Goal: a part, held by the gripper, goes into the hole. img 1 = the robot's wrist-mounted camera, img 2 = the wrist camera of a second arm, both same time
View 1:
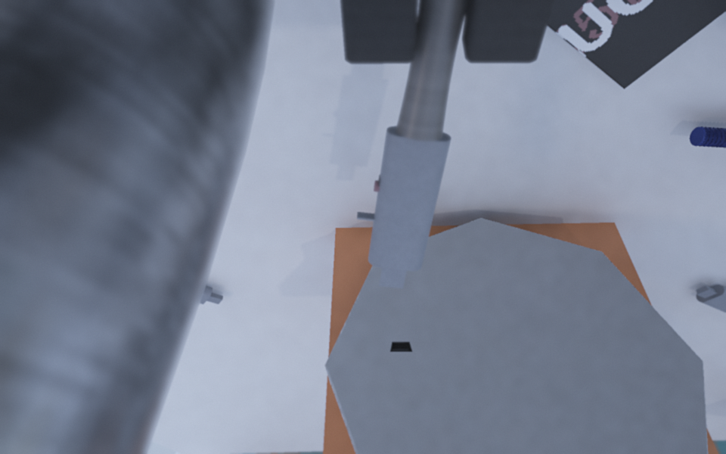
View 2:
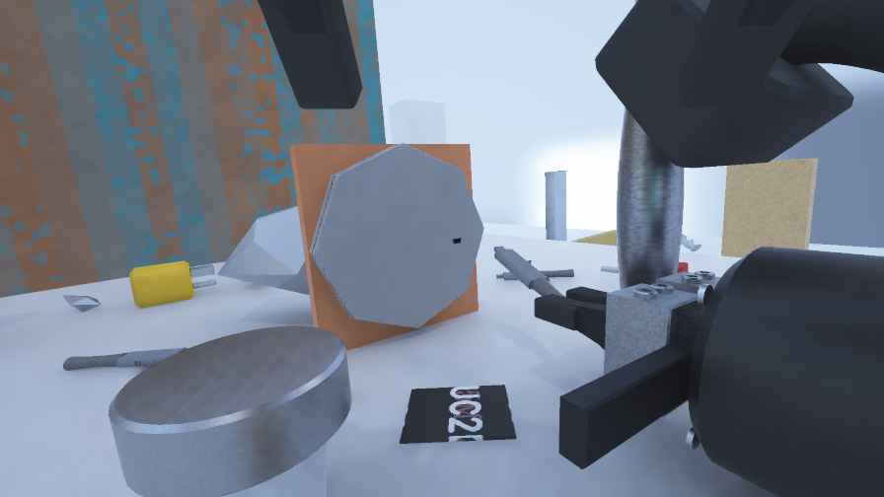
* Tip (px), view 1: [390, 284]
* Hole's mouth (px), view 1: [401, 346]
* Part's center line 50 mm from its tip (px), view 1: [440, 17]
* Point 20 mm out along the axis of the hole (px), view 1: [403, 310]
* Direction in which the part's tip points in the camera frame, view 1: [-0.11, 0.83, 0.54]
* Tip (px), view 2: [497, 248]
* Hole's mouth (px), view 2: [457, 240]
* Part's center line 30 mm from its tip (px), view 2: [535, 280]
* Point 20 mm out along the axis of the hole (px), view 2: [480, 244]
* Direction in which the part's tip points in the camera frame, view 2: [-0.43, -0.44, 0.79]
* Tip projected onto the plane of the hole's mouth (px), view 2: [461, 242]
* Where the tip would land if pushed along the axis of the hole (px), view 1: [389, 342]
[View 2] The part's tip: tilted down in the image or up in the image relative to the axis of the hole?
Up
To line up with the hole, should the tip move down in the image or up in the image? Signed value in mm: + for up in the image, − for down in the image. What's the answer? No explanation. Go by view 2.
0
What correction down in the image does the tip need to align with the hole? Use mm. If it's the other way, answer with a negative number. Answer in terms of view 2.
0
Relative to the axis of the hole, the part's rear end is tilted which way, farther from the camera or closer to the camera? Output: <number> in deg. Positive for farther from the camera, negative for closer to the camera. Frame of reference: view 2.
-3
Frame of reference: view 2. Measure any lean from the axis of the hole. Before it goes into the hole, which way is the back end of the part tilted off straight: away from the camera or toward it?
The back end is tilted 3° toward the camera.
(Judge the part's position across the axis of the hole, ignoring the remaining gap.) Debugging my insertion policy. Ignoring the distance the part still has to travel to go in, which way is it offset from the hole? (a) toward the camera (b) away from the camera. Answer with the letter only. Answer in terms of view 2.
b
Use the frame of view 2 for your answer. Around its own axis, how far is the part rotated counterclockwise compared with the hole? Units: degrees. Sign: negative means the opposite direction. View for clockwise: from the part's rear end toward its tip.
-3
